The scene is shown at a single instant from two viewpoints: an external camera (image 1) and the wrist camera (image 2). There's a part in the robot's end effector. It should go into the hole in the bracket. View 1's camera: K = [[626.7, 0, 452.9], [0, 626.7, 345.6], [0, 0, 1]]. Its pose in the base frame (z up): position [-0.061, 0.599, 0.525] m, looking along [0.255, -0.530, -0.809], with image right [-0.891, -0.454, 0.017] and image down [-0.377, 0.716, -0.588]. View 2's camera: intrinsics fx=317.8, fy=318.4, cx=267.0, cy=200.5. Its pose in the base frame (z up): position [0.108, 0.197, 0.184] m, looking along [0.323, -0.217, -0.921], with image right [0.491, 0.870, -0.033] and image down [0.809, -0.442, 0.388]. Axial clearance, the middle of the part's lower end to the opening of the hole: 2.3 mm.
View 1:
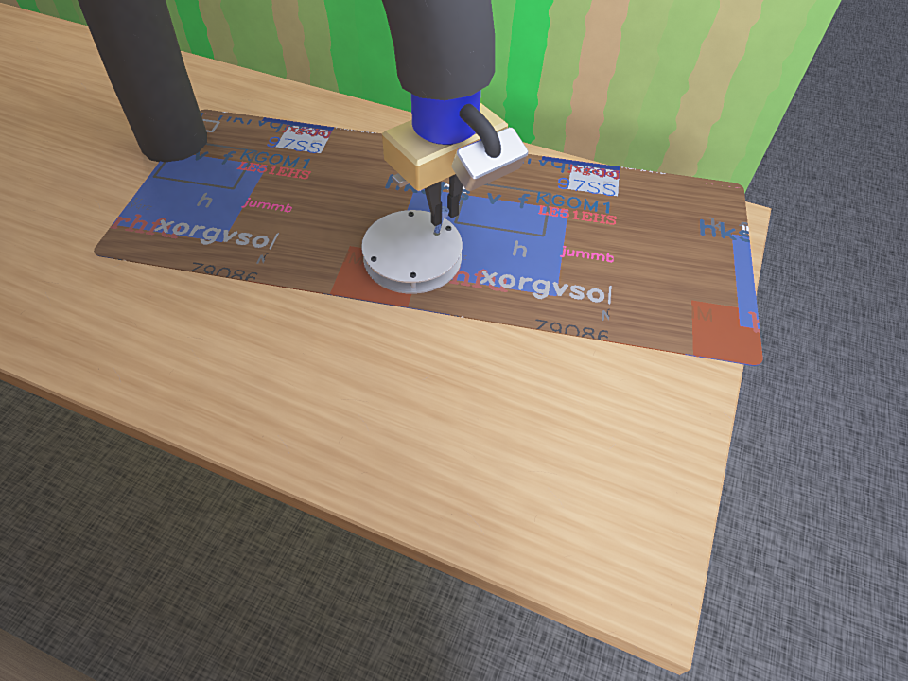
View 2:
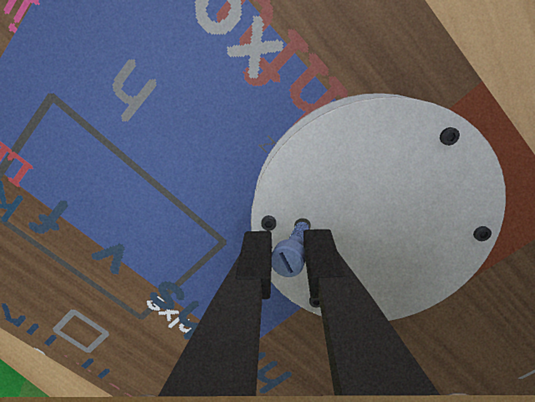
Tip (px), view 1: (436,231)
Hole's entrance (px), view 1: (436,233)
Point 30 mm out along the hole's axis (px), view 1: (436,211)
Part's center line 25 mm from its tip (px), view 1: (442,212)
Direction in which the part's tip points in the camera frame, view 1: [-0.26, 0.63, 0.73]
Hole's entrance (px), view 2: (302,225)
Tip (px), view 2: (302,228)
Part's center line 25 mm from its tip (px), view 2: (289,256)
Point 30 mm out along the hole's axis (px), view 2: (308,267)
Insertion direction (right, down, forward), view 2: [0.03, -0.39, 0.92]
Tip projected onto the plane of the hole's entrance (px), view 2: (301,225)
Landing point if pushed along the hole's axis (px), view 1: (436,233)

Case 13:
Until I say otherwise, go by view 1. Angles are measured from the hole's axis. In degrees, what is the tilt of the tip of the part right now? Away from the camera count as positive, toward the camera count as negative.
-4°

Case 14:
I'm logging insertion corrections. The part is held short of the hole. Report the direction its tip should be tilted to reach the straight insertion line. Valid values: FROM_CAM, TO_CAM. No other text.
FROM_CAM

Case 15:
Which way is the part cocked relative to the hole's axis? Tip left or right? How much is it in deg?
Left, 14°

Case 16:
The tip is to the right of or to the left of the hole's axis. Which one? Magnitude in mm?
Right, 0.2 mm
